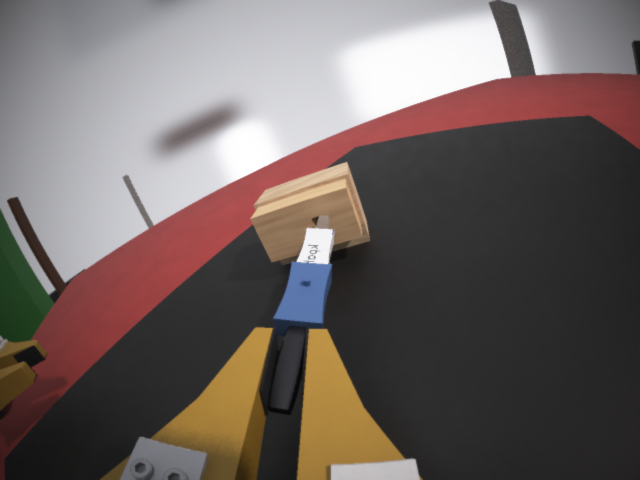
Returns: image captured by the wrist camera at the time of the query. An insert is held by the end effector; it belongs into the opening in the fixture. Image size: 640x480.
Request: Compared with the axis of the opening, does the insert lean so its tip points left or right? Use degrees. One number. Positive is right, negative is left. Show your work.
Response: Tip at [324, 219]
50 mm back along its center line: [310, 277]
If it were straight, that would be at [317, 268]
The difference has a component of 5.1 px left
At about 2.35 px/mm, that's 5.1 / 2.35 = 2.2 mm
Its back end leans asin(2.2 / 50) = 3° that way, so its tip points right
So: 3
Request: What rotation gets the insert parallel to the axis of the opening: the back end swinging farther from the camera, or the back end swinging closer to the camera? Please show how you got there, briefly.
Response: If it were straight, the insert would be seen about 24° from end-on
It's seen about 31° from end-on
Its back end leans 31 - 24 = 7° farther from the camera, so its tip points closer to the camera
So: Closer
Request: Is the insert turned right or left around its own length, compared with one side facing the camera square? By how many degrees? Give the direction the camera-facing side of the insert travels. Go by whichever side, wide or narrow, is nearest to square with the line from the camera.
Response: Left, 12°
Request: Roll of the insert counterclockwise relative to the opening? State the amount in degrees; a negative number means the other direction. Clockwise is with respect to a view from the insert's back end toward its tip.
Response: -20
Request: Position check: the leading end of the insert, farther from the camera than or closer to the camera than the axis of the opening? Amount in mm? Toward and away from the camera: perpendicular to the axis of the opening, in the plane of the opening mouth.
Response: Closer, 2.8 mm
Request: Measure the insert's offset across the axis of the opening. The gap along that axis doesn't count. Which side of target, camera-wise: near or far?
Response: Near.
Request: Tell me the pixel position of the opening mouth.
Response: [318, 221]
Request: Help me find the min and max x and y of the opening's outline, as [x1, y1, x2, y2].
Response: [311, 215, 326, 228]
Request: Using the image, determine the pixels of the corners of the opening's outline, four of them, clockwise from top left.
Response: [311, 218], [322, 215], [326, 225], [315, 228]
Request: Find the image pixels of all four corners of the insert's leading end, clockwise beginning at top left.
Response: [318, 215], [329, 215], [329, 224], [319, 224]
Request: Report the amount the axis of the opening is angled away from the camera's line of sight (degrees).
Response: 25°
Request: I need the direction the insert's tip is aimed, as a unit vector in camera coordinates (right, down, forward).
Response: [0.13, -0.55, 0.82]
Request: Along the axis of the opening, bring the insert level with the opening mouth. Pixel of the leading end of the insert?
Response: [324, 218]
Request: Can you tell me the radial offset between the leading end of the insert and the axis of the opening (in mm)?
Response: 4.1 mm
